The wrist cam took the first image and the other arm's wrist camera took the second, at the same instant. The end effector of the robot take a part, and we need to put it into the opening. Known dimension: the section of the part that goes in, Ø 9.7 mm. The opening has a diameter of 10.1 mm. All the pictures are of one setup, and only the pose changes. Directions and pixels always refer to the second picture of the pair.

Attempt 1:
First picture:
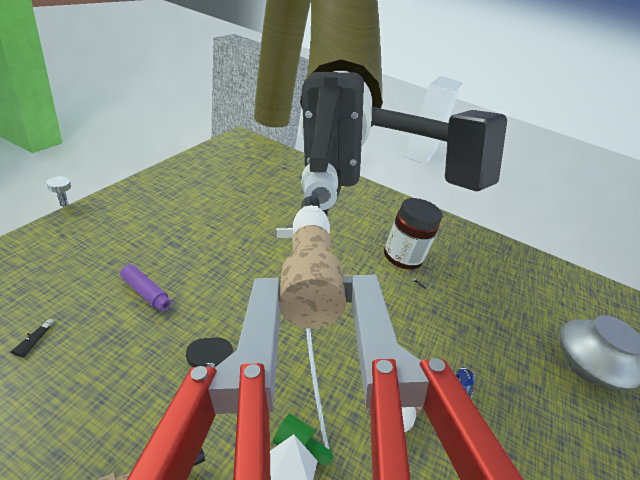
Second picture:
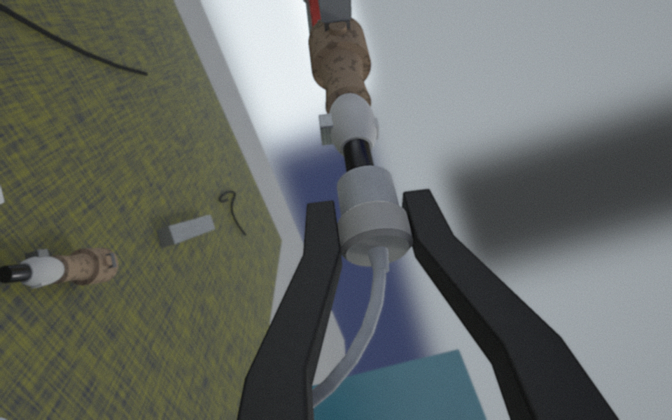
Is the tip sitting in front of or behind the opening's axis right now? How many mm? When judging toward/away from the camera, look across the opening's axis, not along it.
Behind, 5 mm

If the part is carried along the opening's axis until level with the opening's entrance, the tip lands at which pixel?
[364, 194]

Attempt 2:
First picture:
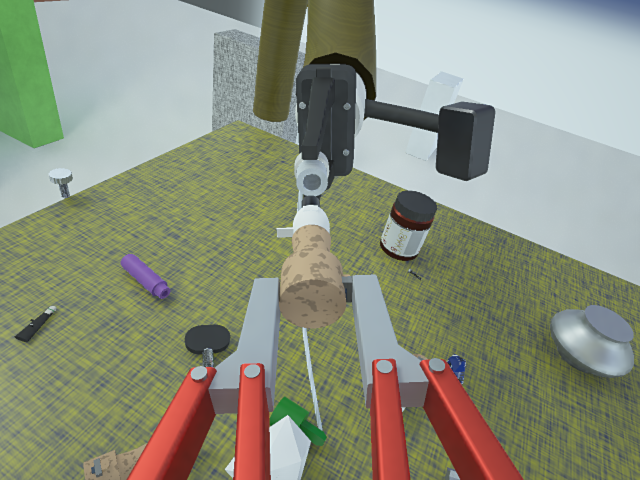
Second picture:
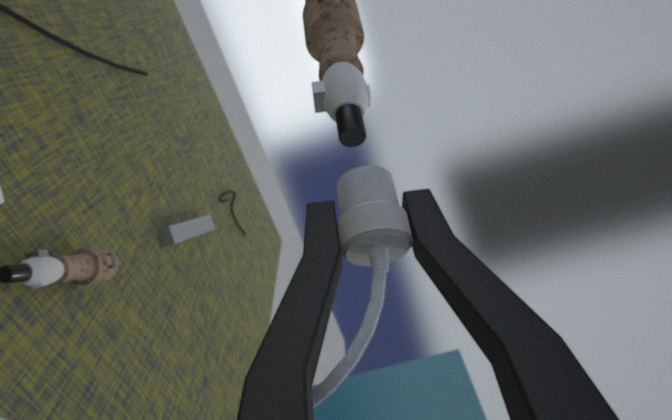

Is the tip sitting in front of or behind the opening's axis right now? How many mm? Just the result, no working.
Behind, 1 mm

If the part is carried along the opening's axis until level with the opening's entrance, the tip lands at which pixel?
[361, 186]
